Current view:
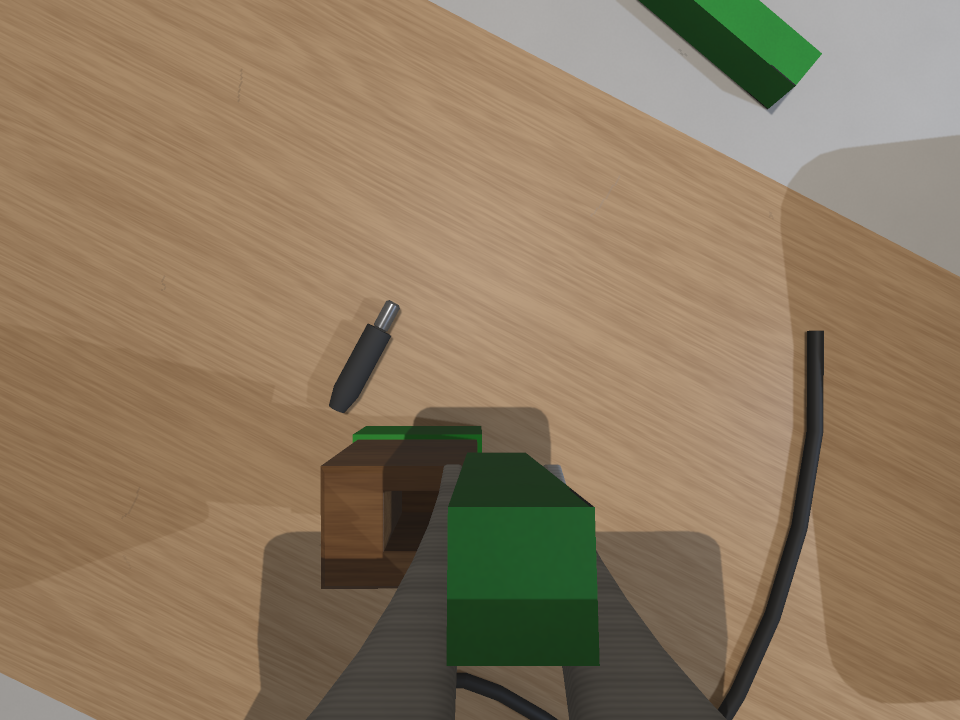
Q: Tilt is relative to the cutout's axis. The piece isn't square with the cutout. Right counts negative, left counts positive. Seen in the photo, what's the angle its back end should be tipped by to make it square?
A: -1.7°
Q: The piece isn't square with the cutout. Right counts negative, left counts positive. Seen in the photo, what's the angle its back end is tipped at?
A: 1.7°
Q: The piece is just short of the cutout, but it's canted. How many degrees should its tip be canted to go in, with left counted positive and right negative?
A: +1.7°
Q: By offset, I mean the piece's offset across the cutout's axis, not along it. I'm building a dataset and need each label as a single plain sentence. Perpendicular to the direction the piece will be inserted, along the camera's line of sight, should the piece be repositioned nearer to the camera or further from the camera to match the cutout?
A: It should be repositioned further from the camera.
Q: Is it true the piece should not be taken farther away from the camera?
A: No
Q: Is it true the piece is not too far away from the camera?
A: Yes
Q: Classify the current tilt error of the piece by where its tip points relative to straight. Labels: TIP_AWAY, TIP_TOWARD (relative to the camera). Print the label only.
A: TIP_AWAY
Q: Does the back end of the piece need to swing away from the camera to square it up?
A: Yes
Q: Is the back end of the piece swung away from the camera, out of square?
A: No
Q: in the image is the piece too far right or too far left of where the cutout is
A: too far right
